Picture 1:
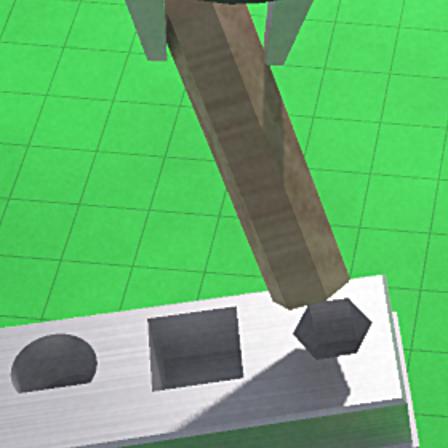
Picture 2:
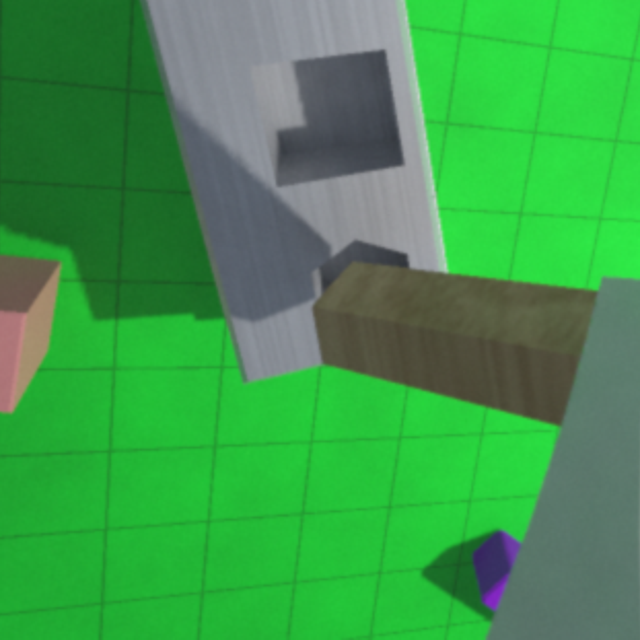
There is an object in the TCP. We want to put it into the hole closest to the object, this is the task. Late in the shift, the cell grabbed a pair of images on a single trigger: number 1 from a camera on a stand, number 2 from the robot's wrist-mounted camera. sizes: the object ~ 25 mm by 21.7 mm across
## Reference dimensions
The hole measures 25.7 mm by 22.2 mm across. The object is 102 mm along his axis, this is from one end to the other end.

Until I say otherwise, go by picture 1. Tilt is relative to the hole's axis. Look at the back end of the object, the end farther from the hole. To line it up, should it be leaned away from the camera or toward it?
Toward it
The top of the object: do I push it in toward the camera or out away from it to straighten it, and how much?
In toward the camera, 34 degrees
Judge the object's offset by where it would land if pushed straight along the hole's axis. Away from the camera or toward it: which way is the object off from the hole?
toward
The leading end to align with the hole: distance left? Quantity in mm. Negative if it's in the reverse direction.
-3.9
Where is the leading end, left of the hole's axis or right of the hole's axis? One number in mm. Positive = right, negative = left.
-3.9
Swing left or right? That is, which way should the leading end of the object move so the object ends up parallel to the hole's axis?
left
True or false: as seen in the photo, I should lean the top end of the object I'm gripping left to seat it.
False
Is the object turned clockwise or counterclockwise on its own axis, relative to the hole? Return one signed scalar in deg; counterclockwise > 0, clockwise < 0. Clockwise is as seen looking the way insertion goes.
-4
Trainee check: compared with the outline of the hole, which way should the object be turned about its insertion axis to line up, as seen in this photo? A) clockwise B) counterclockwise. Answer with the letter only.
B
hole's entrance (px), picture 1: (332, 328)
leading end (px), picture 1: (312, 292)
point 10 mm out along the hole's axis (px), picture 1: (328, 309)
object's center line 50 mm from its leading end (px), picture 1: (250, 136)
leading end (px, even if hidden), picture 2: (360, 316)
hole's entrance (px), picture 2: (364, 287)
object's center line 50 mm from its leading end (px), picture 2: (518, 346)
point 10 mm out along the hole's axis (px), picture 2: (366, 306)
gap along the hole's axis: 21.1 mm
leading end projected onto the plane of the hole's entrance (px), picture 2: (357, 274)
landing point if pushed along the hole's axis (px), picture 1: (321, 332)
